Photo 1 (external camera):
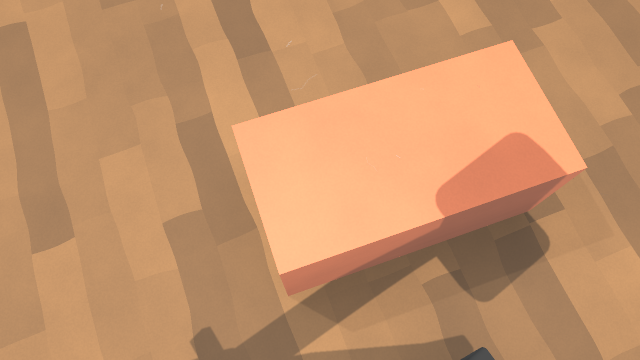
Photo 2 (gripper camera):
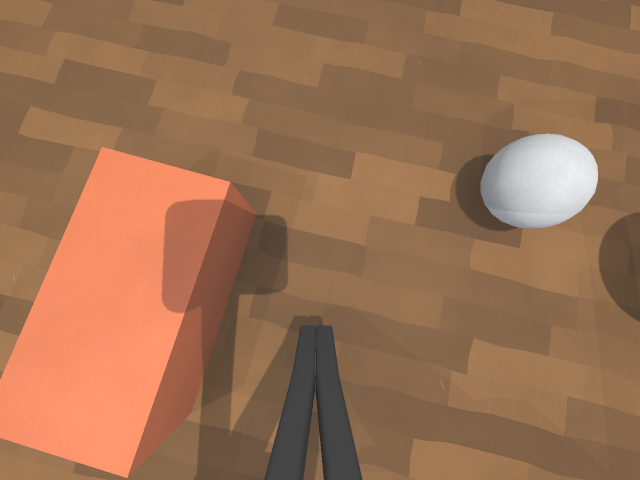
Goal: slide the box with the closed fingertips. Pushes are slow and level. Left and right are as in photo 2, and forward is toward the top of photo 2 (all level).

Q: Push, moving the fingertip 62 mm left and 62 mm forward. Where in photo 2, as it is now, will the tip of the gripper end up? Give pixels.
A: (198, 214)

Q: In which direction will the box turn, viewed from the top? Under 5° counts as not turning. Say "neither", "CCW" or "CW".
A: CCW
